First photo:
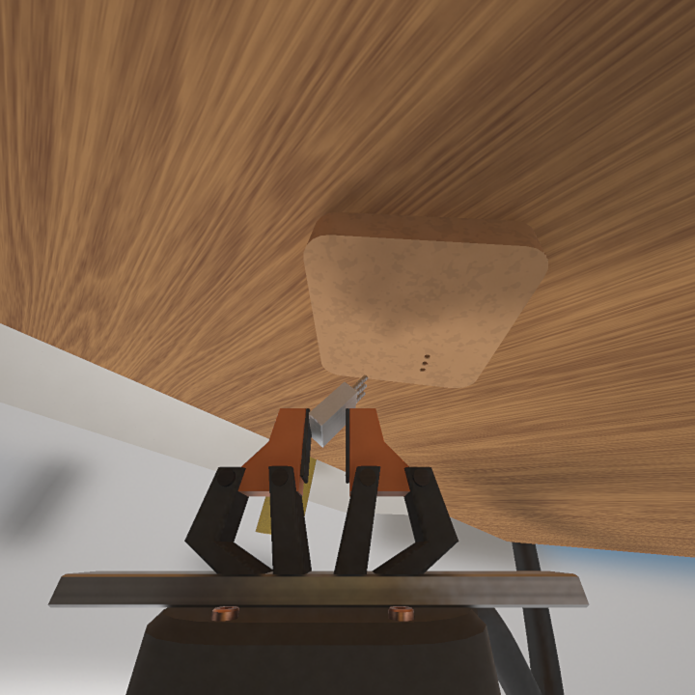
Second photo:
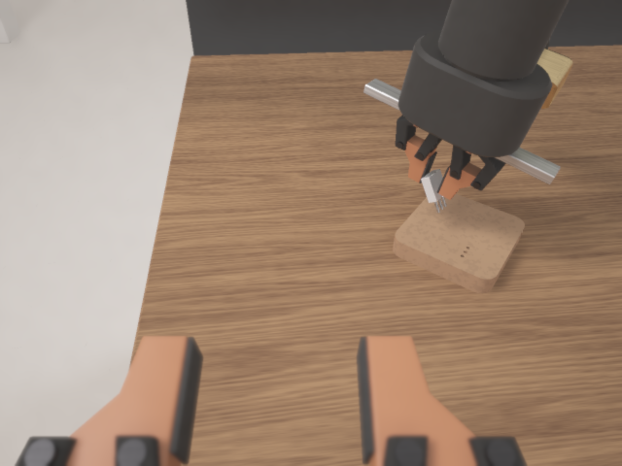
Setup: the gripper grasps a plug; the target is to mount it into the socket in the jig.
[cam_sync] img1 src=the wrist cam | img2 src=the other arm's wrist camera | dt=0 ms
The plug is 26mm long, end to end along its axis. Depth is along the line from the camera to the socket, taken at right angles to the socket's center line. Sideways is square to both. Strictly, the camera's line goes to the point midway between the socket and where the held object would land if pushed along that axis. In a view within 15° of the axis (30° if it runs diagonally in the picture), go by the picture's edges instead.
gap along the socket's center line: 19.1 mm
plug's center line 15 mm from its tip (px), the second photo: (435, 188)

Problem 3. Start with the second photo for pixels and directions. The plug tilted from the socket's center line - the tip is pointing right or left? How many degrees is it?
right, 30°

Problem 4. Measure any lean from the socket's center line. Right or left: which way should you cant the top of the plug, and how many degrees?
Right, 30 degrees
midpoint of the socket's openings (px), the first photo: (424, 363)
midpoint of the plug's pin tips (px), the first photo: (364, 385)
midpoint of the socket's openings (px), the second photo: (465, 251)

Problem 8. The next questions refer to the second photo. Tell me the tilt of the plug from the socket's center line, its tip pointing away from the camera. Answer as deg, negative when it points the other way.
-16

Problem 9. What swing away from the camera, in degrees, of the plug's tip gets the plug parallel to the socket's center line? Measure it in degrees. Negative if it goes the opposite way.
16
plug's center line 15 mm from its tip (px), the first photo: (338, 410)
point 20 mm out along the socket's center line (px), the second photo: (472, 229)
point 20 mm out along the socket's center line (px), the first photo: (426, 405)
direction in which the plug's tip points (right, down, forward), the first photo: [0.66, -0.53, 0.53]

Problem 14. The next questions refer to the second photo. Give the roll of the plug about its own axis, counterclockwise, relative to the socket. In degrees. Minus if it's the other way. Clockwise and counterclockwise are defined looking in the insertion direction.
-2

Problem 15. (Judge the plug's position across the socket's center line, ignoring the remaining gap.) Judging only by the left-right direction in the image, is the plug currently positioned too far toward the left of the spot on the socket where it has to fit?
Yes

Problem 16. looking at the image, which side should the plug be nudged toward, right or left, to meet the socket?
right
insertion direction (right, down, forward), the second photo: [-0.02, 0.75, 0.66]
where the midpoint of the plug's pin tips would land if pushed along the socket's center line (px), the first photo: (369, 346)
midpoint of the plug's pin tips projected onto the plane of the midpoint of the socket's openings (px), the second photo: (436, 230)
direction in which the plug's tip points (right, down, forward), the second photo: [0.37, 0.90, 0.24]

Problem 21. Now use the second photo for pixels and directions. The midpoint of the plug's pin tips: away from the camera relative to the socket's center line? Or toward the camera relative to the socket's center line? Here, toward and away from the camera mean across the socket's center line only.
away
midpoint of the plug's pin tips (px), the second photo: (442, 209)

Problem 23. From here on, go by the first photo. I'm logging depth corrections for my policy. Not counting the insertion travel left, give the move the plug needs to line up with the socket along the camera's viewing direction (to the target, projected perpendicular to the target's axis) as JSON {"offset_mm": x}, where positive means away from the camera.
{"offset_mm": 10.7}

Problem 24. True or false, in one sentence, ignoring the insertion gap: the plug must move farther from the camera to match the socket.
True, it must move farther from the camera.

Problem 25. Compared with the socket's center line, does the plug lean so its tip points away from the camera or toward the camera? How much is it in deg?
away, 11°

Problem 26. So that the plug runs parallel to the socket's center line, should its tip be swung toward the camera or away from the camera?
toward
